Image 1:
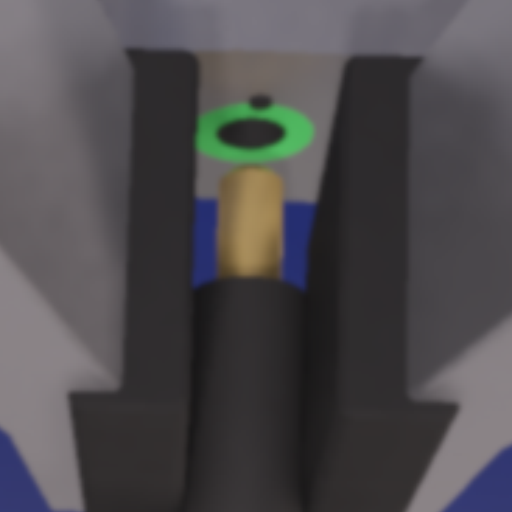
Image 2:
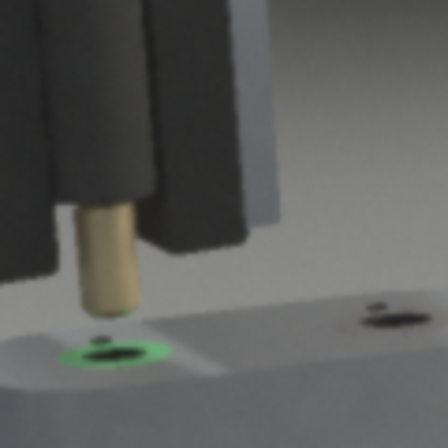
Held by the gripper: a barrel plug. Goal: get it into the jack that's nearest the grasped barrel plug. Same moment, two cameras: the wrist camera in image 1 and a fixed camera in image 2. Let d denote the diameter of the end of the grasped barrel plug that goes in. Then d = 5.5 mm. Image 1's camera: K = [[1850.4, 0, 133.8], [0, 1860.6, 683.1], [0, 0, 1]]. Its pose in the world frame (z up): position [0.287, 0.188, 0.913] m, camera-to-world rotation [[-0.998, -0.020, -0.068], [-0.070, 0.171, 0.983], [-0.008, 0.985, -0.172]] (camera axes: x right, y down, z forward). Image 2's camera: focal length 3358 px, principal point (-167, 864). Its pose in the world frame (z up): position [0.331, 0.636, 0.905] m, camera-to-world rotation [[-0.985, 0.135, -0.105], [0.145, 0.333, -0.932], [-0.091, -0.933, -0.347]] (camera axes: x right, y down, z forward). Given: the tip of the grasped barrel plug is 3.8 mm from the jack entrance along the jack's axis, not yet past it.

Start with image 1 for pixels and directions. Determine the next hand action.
It's lined up and straight, so slide it straight in.
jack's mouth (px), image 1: (251, 133)
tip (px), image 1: (251, 174)
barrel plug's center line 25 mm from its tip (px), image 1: (244, 459)
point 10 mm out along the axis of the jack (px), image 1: (251, 244)
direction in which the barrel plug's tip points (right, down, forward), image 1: [0.03, -0.99, 0.17]
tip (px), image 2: (111, 314)
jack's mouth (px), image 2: (114, 354)
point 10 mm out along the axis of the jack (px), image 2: (108, 246)
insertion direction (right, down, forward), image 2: [0.09, 0.93, 0.35]
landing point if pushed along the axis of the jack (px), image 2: (114, 354)
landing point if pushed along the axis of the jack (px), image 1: (251, 132)
